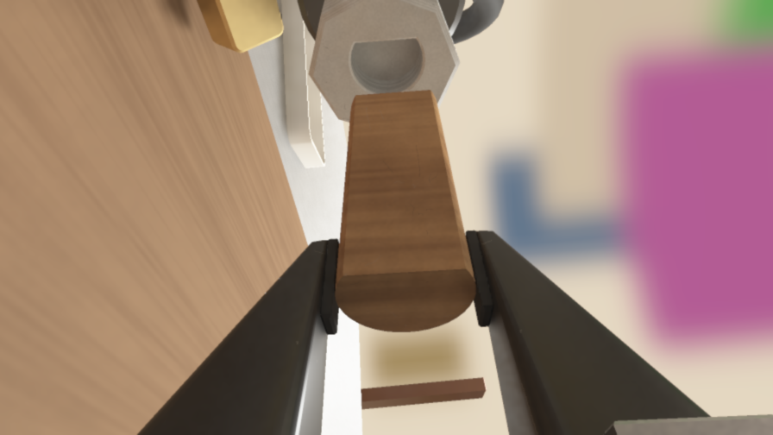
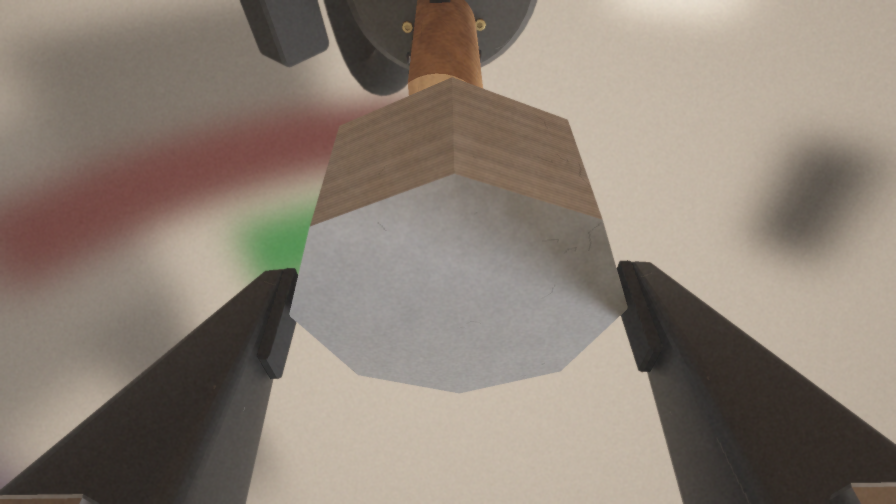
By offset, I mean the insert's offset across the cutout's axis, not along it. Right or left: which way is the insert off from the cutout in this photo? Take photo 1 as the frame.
It's off to the right.
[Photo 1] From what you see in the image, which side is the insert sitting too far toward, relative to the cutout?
The right
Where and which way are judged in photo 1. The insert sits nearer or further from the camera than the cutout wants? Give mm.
Nearer, 1.0 mm.
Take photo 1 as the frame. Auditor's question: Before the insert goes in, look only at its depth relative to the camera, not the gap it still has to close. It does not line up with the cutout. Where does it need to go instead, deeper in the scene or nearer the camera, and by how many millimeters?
Deeper in the scene, 1.0 mm
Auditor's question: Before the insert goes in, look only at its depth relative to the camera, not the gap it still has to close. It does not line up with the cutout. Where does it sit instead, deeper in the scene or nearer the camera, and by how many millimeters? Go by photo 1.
Nearer the camera, 1.0 mm
